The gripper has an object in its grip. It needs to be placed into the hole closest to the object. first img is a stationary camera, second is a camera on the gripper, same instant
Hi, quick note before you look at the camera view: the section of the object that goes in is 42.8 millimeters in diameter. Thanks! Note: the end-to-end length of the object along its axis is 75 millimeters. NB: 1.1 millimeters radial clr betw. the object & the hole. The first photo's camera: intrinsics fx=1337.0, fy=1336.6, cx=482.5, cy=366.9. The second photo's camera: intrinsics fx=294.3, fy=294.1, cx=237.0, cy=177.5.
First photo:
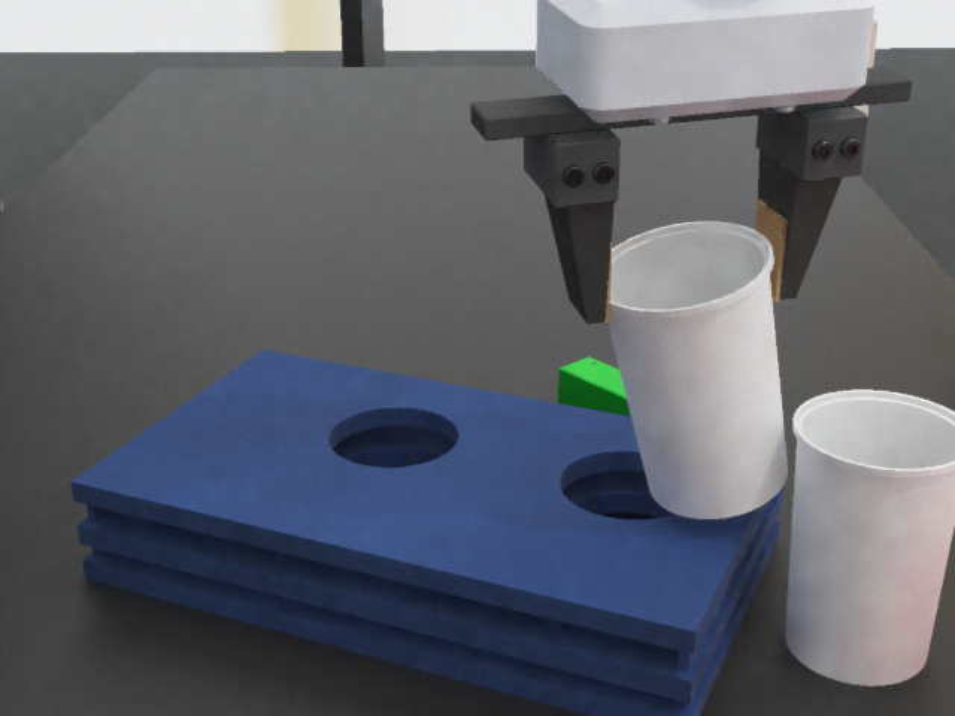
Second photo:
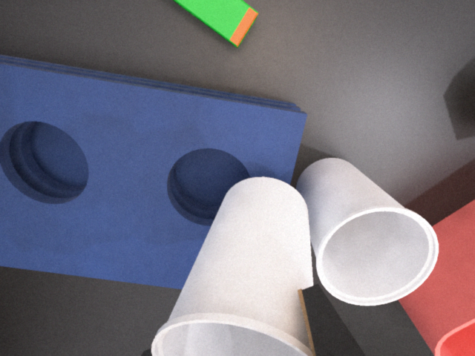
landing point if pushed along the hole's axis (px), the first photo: (714, 506)

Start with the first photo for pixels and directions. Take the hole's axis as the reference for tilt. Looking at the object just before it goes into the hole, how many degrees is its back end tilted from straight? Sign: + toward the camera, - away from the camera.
+9°
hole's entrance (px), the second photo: (209, 189)
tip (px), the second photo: (264, 213)
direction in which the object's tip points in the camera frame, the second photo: [0.19, -0.52, 0.83]

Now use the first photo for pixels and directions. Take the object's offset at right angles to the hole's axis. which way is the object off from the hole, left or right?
right

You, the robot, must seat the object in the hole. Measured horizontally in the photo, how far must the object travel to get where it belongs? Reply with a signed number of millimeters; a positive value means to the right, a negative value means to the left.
-27.3 mm
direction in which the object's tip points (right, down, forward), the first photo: [0.23, 0.83, 0.51]
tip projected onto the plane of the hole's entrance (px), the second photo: (262, 203)
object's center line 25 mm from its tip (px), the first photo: (705, 408)
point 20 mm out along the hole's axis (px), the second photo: (205, 207)
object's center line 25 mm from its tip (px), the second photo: (257, 249)
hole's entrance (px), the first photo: (629, 483)
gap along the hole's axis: 11.4 mm

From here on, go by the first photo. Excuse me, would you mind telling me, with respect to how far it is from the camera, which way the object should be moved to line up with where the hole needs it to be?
Farther from the camera

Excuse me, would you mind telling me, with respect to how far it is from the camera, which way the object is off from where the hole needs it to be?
Too near the camera
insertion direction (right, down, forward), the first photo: [0.01, 0.91, 0.41]
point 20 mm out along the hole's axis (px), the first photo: (631, 428)
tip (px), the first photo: (717, 474)
